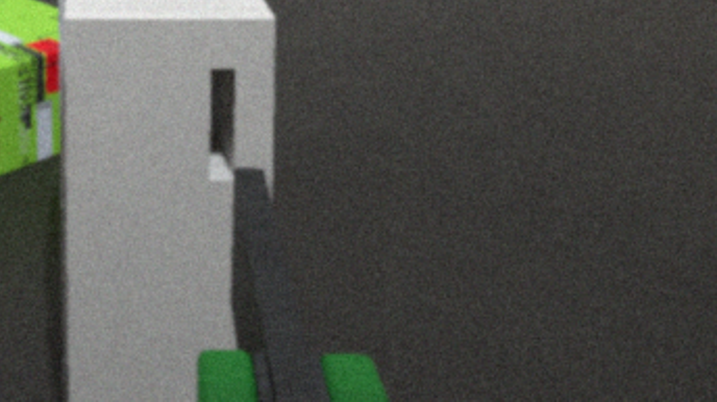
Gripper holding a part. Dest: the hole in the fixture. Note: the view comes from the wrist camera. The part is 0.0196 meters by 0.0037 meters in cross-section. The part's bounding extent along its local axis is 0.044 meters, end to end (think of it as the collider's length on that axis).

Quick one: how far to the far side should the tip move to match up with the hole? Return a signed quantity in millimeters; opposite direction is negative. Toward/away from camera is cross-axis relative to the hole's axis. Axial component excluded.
3.4

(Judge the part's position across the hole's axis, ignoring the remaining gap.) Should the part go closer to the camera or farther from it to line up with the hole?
Farther

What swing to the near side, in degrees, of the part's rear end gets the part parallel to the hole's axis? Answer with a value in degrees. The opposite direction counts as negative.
4

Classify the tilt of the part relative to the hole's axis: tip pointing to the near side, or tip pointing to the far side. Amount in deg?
near side, 4 deg

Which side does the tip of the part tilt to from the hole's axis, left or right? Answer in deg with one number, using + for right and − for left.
4

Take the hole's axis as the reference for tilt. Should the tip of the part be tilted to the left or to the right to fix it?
The tip should be tilted to the left.

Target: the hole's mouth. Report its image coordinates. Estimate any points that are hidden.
x=222, y=124

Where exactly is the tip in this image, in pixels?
x=246, y=235

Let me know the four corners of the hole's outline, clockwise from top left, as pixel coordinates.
x=210, y=68, x=235, y=68, x=234, y=179, x=209, y=179

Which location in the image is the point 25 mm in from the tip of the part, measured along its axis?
x=275, y=390

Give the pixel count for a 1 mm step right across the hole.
5.8

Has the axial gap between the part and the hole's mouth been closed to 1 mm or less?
no

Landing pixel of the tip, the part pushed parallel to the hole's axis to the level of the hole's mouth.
x=208, y=109

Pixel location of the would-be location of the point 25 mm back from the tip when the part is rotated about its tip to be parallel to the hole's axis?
x=287, y=370
